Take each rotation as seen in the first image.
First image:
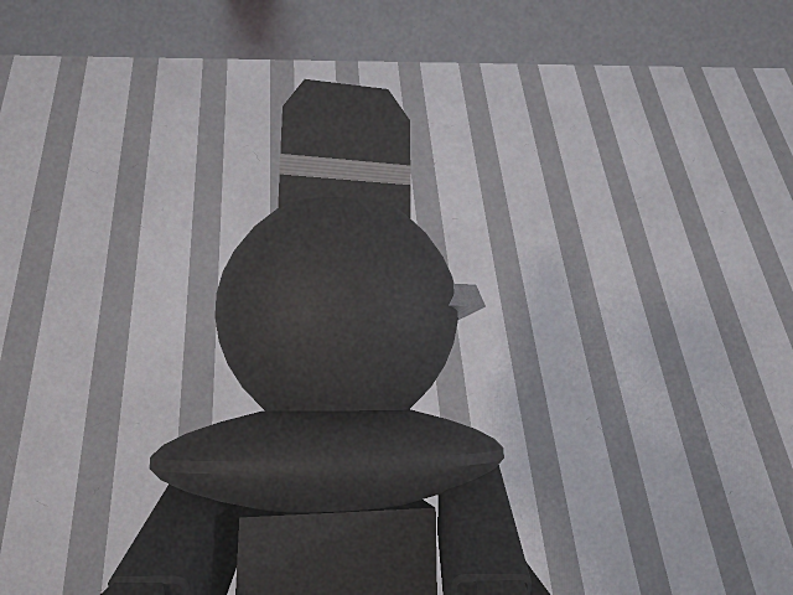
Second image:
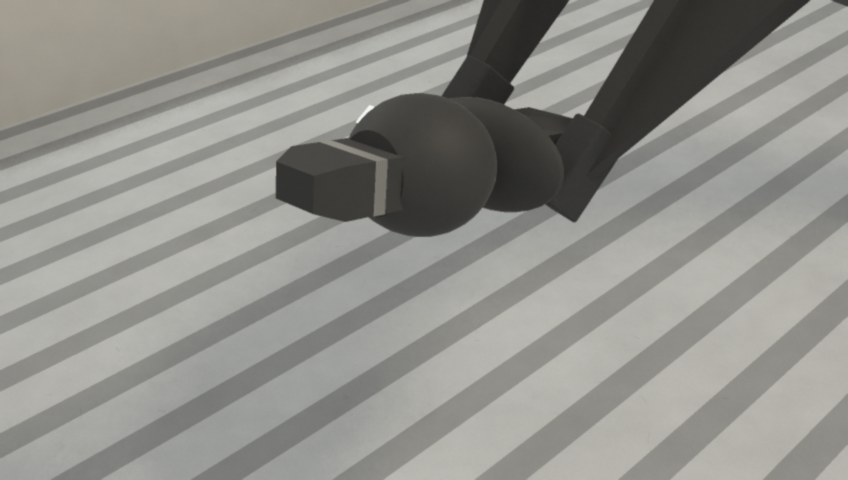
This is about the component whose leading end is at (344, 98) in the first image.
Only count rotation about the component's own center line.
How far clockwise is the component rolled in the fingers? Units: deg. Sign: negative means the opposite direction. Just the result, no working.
+12
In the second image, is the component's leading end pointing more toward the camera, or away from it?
toward
